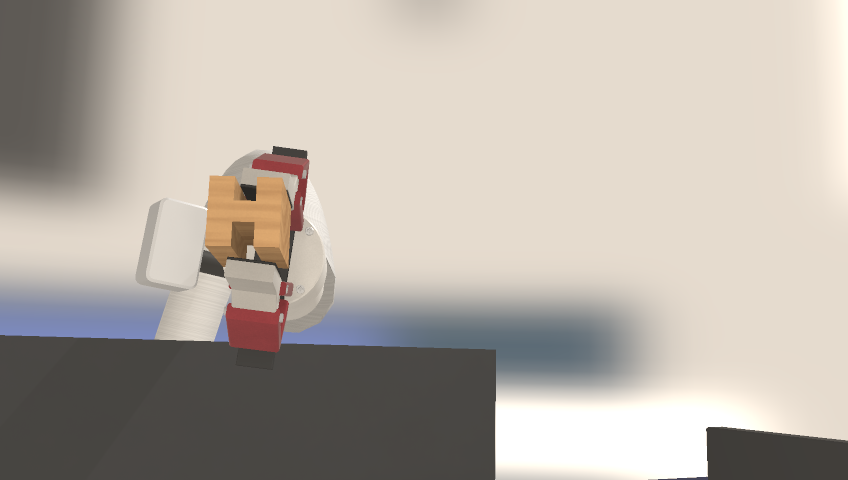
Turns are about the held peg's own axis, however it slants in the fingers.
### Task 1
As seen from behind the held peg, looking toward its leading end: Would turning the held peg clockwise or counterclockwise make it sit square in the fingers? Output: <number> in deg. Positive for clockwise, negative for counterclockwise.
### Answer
-6
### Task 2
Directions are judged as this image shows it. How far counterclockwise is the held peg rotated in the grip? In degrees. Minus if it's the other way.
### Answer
6
